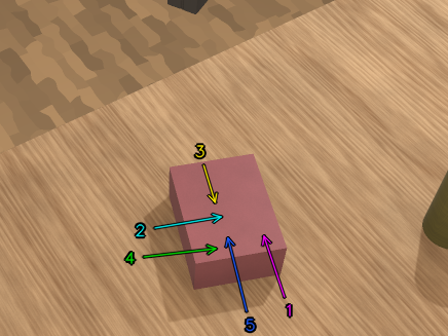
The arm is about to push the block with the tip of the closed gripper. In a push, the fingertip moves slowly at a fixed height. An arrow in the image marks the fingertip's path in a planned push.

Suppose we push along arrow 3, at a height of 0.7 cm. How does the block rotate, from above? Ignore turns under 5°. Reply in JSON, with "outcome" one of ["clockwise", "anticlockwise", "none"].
{"outcome": "none"}
